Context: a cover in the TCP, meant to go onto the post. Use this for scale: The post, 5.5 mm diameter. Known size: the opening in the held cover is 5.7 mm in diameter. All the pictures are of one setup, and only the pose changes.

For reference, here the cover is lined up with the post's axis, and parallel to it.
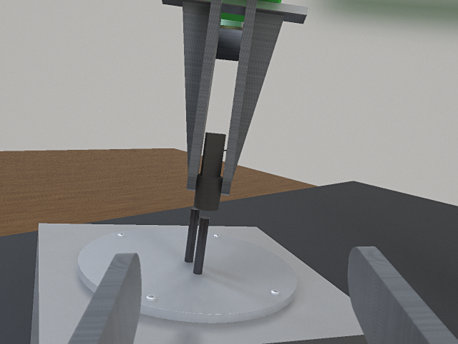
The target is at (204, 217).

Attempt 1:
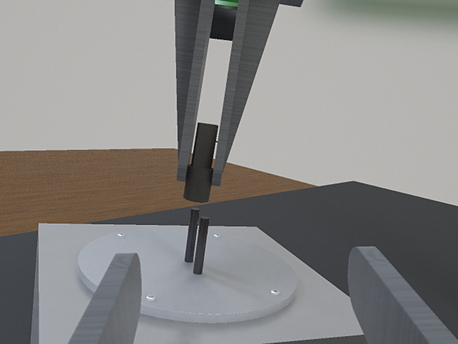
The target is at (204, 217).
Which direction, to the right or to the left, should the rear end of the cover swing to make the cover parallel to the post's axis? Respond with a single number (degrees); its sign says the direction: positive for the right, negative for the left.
-2

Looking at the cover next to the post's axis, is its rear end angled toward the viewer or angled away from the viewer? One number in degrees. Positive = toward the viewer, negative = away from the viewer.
1
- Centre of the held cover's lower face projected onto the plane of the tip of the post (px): (193, 217)

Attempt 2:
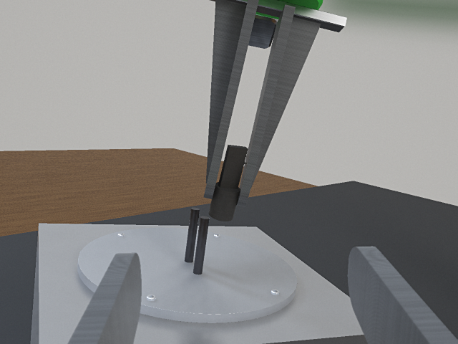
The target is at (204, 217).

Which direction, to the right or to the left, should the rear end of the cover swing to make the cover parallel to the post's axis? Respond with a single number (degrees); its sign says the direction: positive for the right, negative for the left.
-6

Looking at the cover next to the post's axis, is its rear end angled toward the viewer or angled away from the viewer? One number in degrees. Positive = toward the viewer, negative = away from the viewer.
9
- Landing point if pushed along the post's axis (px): (220, 218)
